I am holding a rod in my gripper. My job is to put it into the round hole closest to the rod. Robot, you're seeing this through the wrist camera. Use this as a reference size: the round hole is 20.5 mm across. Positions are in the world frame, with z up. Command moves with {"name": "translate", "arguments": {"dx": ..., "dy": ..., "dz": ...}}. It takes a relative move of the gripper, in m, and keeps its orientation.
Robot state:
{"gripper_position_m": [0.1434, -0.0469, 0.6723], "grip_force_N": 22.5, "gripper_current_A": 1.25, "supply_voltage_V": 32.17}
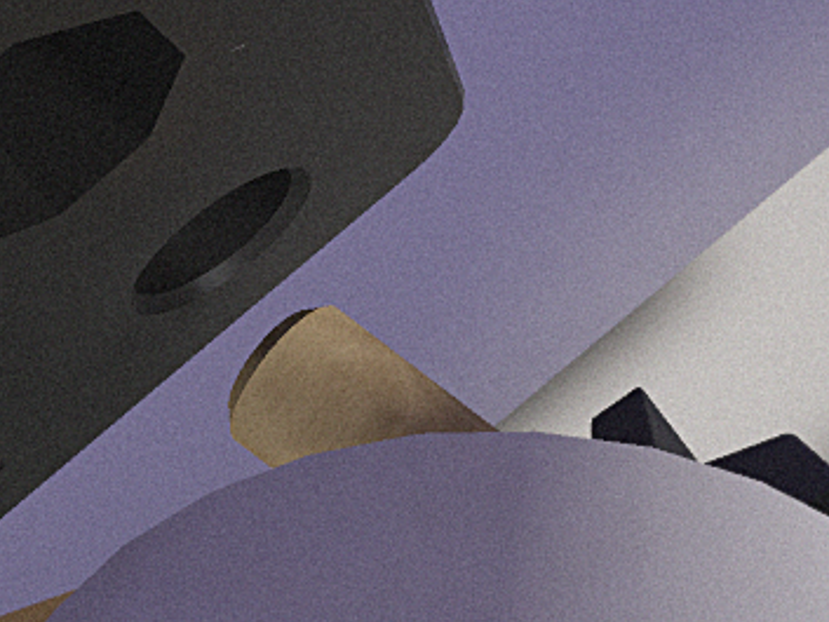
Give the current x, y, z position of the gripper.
[0.1434, -0.0469, 0.6723]
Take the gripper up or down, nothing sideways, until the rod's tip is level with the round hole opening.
{"name": "translate", "arguments": {"dx": 0.0000, "dy": 0.0000, "dz": -0.0128}}
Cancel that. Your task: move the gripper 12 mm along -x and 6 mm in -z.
{"name": "translate", "arguments": {"dx": -0.0120, "dy": 0.0000, "dz": -0.0060}}
